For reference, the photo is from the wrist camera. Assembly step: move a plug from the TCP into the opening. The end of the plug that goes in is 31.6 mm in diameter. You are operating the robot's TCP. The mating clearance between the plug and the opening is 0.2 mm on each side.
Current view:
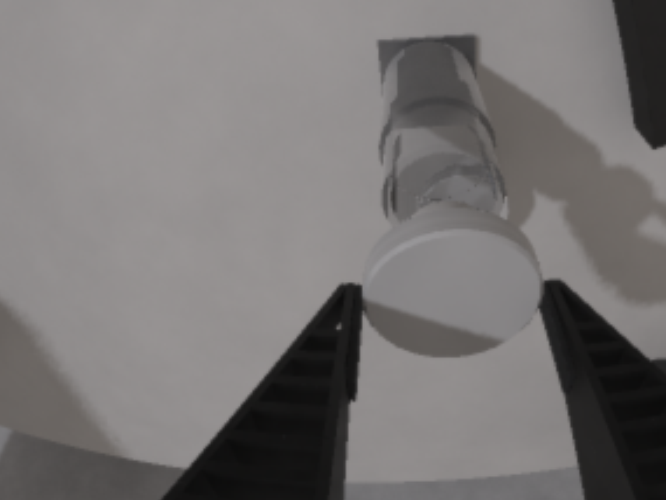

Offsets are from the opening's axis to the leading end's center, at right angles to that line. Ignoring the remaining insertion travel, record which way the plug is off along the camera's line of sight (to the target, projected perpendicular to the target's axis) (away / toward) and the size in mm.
Away, 2.8 mm
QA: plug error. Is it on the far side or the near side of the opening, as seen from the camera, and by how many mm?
Far side, 2.8 mm
